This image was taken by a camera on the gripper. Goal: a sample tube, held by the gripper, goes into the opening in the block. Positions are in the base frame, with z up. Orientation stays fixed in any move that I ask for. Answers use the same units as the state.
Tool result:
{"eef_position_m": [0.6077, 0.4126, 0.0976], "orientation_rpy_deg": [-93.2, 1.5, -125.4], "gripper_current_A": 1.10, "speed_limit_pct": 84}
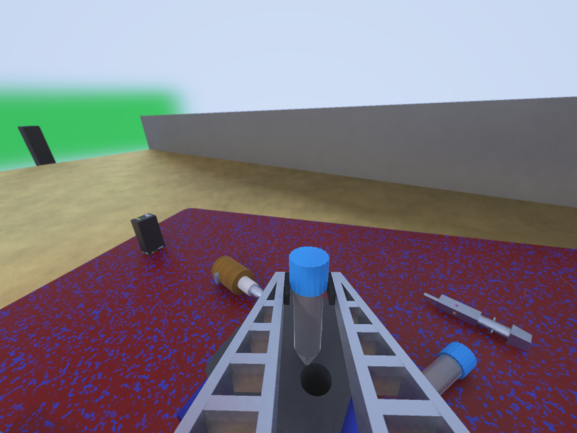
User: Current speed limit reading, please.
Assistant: 84%
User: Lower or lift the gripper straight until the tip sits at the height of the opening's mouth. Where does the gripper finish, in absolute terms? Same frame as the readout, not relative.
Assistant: [0.6077, 0.4126, 0.0965]
